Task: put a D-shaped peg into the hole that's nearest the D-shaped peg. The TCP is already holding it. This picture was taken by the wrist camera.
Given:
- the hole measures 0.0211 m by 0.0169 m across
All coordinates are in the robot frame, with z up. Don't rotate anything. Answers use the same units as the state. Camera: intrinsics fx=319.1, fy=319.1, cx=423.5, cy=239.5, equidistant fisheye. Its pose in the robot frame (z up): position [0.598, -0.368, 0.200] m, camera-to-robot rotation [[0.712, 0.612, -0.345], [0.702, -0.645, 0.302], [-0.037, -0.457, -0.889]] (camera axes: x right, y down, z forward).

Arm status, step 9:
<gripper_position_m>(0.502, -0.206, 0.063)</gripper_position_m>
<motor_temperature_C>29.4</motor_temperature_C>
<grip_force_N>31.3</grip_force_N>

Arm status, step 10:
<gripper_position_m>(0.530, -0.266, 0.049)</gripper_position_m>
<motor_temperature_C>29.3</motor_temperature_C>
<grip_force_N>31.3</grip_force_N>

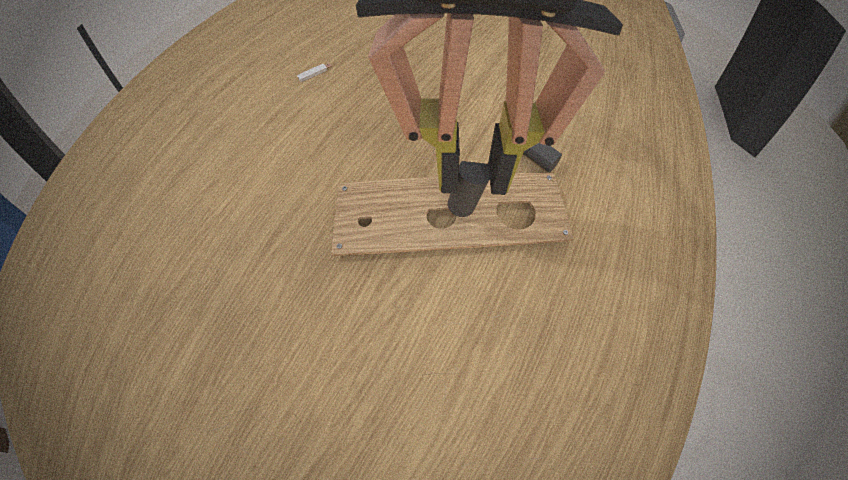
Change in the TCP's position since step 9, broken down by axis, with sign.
(0.028, -0.060, -0.014)

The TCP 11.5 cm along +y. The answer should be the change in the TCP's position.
(0.000, 0.115, 0.000)

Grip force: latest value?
31.3 N

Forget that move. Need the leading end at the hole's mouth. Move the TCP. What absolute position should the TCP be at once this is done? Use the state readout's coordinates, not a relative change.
(0.524, -0.280, 0.043)
